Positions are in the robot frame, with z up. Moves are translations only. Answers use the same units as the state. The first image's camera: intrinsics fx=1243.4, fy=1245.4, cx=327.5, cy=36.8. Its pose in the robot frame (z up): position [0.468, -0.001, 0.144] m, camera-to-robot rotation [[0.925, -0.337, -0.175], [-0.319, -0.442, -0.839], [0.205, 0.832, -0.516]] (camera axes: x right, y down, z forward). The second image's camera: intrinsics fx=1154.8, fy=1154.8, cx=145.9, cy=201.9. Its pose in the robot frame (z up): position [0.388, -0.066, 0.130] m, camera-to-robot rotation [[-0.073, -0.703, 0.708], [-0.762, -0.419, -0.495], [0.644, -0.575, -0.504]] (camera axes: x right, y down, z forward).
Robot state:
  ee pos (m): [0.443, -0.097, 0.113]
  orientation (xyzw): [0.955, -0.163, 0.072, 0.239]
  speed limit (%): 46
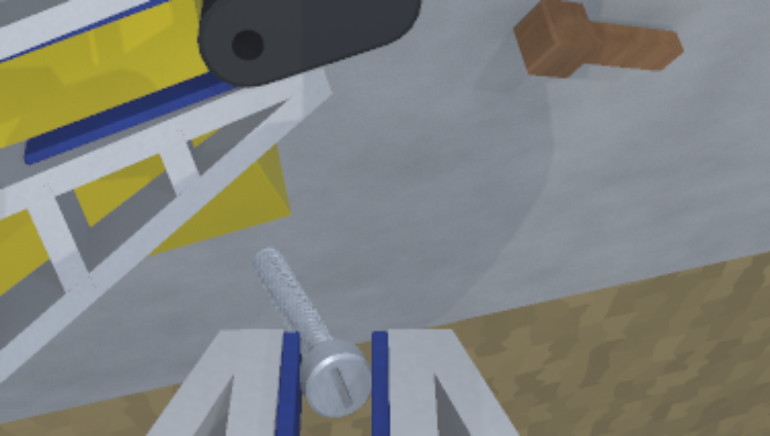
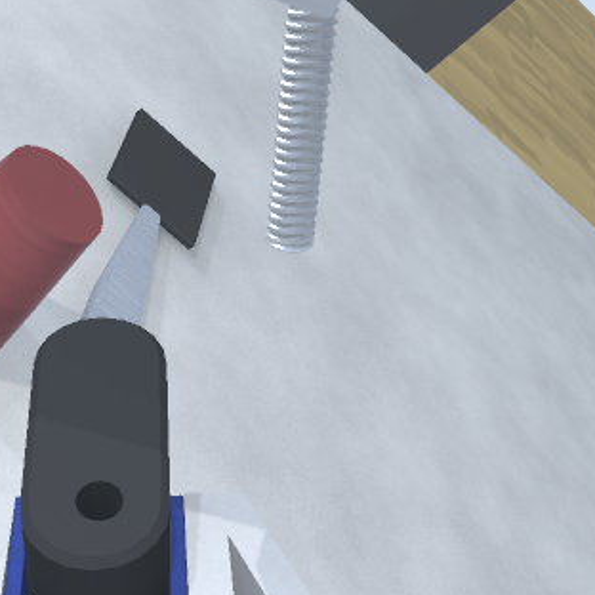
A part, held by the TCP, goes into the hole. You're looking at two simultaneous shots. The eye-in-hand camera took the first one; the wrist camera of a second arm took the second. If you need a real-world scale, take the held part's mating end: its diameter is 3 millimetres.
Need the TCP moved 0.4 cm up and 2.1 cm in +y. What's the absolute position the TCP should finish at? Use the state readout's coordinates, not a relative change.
[0.443, -0.076, 0.117]
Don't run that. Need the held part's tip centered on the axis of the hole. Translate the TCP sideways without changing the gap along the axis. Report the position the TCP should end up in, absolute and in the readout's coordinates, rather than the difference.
[0.446, -0.088, 0.105]
